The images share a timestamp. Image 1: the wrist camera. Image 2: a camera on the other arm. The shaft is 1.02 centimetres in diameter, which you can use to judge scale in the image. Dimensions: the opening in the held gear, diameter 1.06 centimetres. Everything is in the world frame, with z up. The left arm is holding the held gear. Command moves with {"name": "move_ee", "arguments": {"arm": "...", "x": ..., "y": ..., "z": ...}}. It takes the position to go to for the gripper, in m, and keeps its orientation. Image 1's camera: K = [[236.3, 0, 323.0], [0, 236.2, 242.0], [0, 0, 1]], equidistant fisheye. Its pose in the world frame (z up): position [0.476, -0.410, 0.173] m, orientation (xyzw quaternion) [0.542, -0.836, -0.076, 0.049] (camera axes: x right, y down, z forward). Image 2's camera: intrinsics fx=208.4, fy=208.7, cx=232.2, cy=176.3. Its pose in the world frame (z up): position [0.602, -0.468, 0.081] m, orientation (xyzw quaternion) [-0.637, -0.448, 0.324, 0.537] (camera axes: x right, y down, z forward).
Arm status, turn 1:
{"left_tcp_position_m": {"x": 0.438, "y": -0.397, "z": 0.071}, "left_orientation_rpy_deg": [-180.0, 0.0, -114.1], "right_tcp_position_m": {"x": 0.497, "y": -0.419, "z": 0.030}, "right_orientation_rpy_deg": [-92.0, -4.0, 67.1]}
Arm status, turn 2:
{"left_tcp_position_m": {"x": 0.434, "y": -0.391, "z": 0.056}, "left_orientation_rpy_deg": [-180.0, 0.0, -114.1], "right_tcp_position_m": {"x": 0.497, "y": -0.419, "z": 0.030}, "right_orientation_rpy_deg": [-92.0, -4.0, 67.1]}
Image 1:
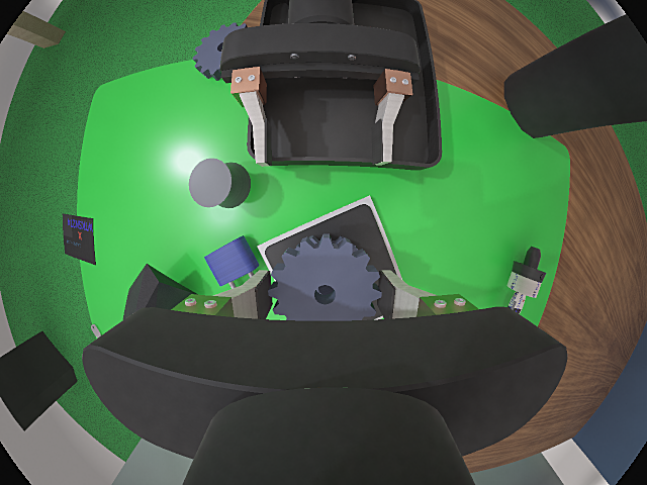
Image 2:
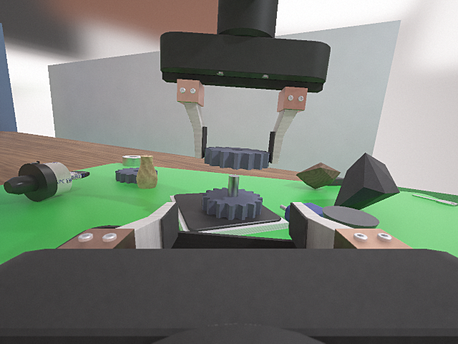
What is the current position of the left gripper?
{"x": 0.434, "y": -0.391, "z": 0.056}
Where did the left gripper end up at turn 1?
{"x": 0.438, "y": -0.397, "z": 0.071}
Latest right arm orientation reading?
[-92.0, -4.0, 67.1]
